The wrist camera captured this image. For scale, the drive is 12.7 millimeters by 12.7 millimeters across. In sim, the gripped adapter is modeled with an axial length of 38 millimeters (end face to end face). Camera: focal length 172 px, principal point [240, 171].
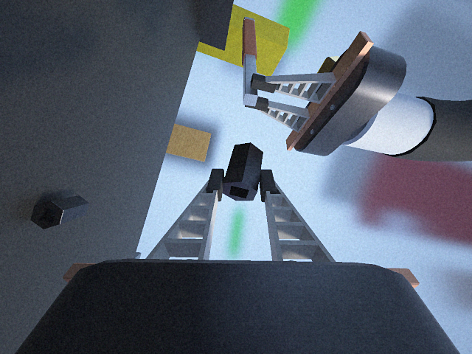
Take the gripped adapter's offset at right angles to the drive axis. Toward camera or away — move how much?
9.6 mm toward the camera.
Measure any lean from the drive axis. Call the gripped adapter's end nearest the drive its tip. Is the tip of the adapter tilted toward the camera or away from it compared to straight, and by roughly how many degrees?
Away from the camera, 7°
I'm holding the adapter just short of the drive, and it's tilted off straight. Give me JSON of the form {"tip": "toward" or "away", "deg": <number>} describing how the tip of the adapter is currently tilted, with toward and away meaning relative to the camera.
{"tip": "away", "deg": 7}
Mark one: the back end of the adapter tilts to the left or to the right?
left
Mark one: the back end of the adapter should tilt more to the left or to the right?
right
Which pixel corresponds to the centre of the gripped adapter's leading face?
[247, 153]
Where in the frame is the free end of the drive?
[250, 100]
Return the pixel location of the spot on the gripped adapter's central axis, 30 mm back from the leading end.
[240, 182]
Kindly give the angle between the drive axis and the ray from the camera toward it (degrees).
36°
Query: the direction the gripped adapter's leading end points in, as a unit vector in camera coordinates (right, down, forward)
[0.18, -0.78, 0.60]
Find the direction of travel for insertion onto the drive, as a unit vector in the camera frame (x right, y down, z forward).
[0.01, -0.86, 0.52]
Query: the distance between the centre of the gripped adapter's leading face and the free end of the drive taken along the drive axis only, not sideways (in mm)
58.4 mm
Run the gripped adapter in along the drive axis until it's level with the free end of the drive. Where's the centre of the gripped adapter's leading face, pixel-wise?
[246, 108]
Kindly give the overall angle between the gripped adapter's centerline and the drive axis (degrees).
12°
